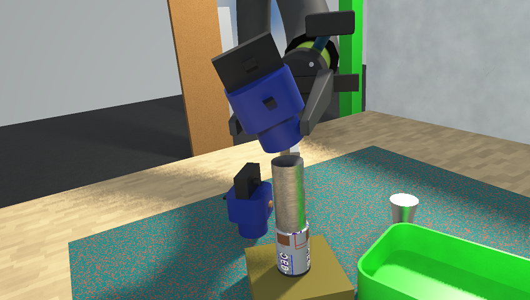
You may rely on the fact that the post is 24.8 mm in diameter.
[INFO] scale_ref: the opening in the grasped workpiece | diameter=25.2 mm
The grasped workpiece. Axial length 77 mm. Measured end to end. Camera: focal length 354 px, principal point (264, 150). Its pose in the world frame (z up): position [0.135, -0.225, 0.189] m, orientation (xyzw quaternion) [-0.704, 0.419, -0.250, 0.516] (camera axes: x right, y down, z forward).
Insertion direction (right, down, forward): [0.08, 0.94, 0.34]
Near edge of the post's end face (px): (287, 167)
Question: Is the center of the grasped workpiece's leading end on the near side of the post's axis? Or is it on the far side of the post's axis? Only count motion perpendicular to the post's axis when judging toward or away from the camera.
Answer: Far side
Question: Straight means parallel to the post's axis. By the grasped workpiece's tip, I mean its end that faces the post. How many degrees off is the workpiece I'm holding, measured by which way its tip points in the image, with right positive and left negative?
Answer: 19.3°
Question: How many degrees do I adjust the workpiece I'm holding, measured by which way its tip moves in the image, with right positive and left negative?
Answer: -19.3°
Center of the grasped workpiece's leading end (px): (283, 140)
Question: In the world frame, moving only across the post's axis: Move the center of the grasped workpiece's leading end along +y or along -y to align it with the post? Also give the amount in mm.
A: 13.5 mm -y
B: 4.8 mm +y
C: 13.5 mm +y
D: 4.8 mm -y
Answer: D
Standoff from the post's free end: 13.9 mm
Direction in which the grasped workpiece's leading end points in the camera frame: [0.41, 0.82, 0.40]
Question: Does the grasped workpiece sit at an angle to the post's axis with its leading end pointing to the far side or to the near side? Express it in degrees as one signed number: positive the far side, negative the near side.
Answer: 6.3
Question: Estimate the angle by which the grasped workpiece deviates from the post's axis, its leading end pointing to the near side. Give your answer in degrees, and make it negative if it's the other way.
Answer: -6.3
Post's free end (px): (287, 160)
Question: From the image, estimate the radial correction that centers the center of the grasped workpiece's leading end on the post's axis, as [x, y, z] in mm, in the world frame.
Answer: [-5.3, -4.8, 0.0]
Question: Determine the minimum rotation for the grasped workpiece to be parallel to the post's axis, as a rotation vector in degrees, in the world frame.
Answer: [14, 15, 0]
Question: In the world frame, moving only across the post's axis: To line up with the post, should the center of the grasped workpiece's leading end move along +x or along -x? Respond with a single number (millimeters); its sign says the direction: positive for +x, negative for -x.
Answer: -5.3
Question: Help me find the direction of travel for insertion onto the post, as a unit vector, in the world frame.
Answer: [0.00, 0.00, -1.00]
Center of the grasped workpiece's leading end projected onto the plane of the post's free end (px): (284, 157)
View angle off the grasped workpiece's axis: 66.5°
